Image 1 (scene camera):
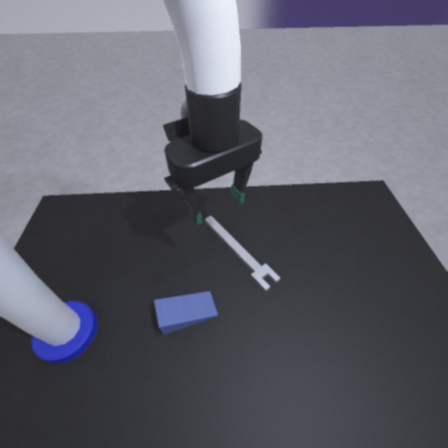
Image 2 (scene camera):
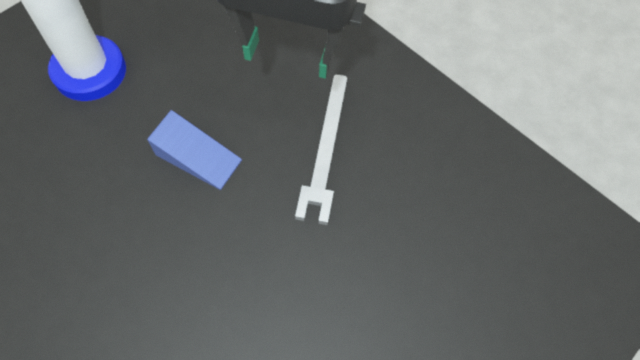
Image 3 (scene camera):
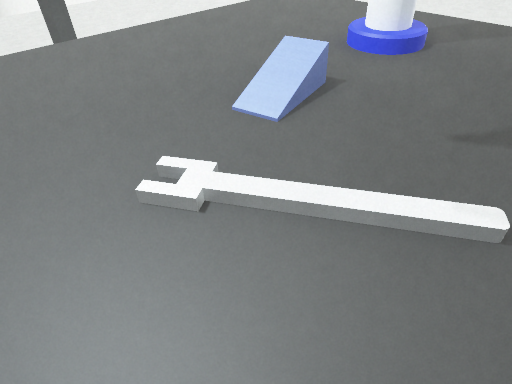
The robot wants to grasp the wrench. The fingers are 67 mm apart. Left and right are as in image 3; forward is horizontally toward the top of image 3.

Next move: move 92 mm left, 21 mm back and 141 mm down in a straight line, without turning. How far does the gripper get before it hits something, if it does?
All the way
